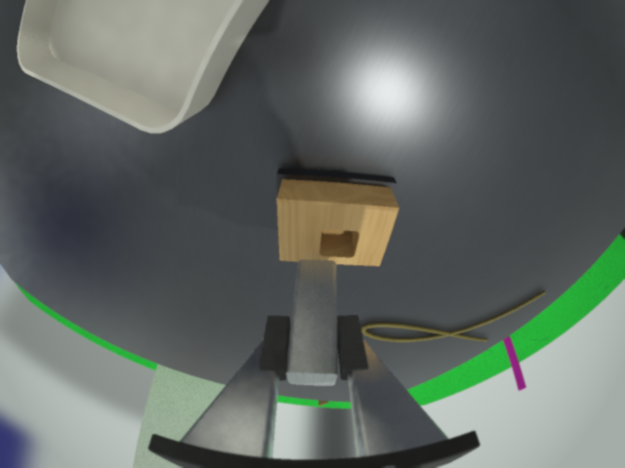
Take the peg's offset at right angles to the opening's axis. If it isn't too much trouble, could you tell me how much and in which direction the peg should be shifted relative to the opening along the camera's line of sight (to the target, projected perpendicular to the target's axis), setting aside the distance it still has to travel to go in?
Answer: 8.1 mm toward the camera
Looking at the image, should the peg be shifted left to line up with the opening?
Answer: No
